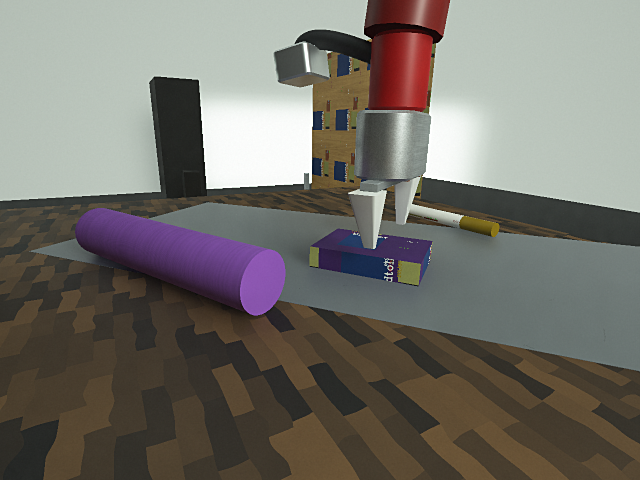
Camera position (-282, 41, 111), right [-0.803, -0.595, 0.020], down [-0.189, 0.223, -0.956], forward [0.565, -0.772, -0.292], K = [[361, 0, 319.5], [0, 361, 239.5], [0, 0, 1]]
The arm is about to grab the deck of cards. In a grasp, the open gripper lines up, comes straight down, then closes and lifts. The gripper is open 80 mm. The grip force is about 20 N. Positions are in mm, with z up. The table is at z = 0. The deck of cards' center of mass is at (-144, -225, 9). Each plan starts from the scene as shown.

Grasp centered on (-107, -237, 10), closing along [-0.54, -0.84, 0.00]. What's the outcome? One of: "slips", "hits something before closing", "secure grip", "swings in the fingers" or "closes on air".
slips

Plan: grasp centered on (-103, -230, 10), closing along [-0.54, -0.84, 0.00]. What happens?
It slips out as the fingers close.

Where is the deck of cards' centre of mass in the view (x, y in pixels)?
(372, 253)

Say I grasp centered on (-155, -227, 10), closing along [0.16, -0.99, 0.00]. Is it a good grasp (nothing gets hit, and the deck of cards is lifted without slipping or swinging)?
Yes

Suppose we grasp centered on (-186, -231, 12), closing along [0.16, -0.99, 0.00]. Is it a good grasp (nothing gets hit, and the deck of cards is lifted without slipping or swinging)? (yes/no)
yes

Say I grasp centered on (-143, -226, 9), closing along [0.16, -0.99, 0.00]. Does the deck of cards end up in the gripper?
Yes.

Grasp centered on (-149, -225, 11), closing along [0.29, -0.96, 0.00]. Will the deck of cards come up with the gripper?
Yes.
